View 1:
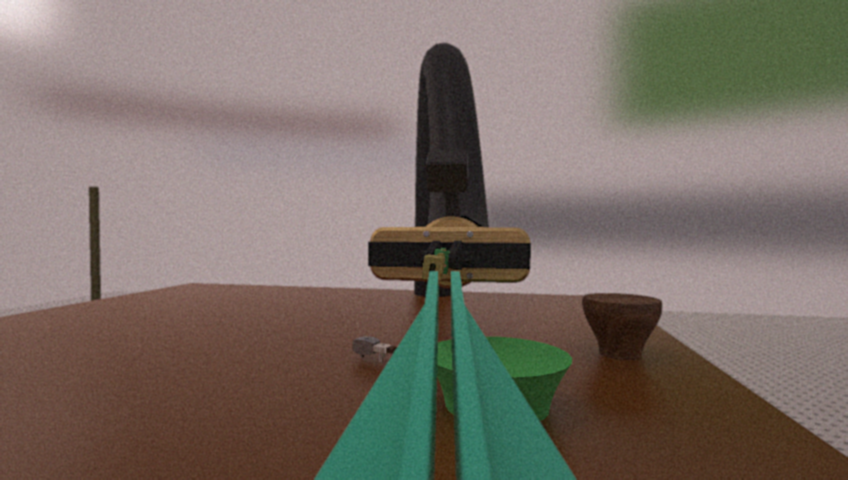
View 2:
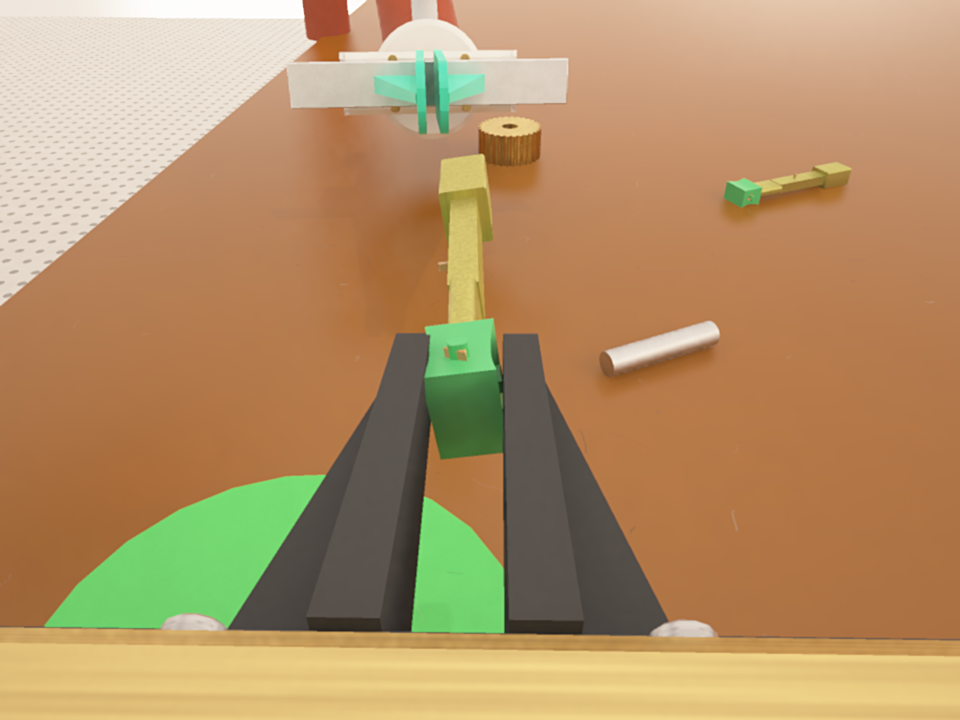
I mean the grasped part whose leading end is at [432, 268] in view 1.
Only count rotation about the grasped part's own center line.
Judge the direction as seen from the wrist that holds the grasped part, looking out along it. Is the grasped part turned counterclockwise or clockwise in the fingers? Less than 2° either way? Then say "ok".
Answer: Counterclockwise

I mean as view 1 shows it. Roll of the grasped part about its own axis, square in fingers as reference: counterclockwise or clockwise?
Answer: Clockwise

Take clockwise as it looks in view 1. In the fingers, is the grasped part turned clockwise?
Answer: Yes
